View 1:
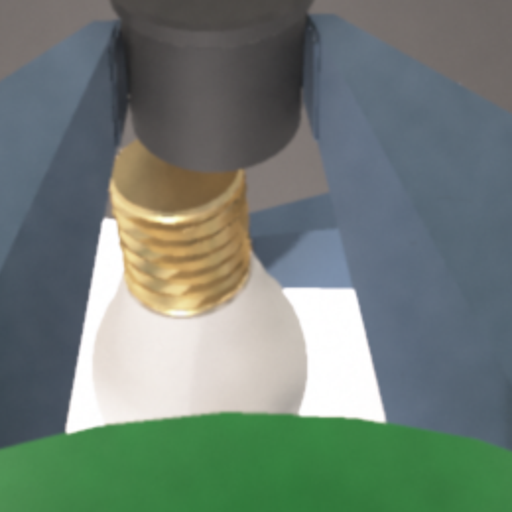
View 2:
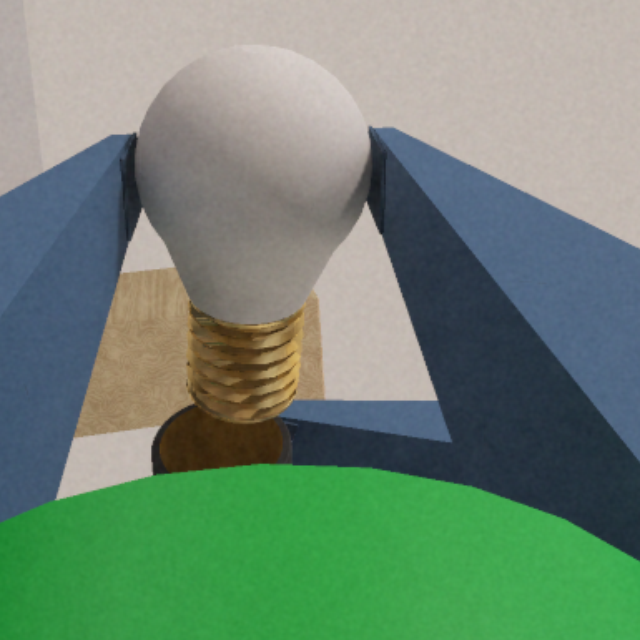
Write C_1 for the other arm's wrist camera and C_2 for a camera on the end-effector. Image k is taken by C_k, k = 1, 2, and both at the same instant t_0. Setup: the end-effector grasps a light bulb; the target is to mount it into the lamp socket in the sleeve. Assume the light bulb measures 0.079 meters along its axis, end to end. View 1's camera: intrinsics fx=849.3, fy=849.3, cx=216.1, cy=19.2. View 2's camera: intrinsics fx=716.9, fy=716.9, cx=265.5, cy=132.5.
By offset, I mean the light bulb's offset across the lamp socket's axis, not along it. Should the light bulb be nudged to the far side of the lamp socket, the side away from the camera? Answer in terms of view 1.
Yes

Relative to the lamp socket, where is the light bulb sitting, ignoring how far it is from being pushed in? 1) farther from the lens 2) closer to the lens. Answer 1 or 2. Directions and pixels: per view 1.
2

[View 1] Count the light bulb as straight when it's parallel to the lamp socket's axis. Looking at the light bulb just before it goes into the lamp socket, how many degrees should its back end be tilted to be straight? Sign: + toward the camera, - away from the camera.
-4°

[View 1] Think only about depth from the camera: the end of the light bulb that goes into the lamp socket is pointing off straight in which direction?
Away from the camera

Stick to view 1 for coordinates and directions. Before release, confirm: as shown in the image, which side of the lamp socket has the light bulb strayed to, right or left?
Left

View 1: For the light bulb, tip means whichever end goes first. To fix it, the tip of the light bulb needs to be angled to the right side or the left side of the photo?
It needs to be angled to the right side.
